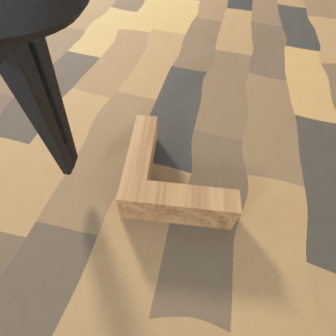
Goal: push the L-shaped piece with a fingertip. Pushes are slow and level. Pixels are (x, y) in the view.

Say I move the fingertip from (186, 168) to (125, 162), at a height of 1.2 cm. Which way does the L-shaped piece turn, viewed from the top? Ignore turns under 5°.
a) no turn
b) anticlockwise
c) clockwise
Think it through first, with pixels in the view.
In the view, it goes mostly left.
The center of mass is at (160, 180).
The push's line passes above the center of mass.
Pushing left, above the center of mass, turns it counterclockwise.
Answer: b
